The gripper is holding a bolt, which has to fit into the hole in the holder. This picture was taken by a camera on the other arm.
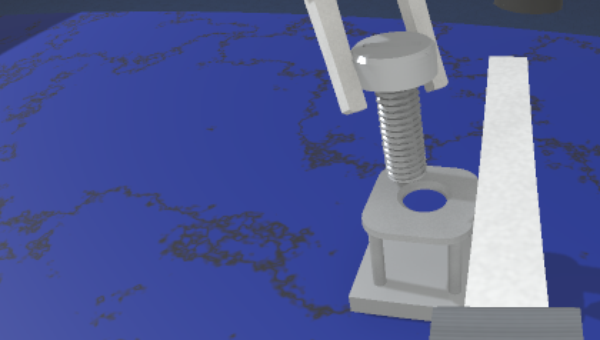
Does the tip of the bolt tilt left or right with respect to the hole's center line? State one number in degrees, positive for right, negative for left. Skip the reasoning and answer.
5
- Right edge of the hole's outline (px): [447, 195]
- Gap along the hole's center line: 3.2 mm
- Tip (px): [407, 172]
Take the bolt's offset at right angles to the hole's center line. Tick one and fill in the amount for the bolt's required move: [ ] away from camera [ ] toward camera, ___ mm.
Toward camera, 11.3 mm
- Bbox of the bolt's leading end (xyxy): [388, 162, 425, 183]
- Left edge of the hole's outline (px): [402, 196]
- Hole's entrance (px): [424, 195]
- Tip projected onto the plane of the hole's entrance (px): [407, 179]
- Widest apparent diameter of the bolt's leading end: 37 px
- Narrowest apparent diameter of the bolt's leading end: 20 px
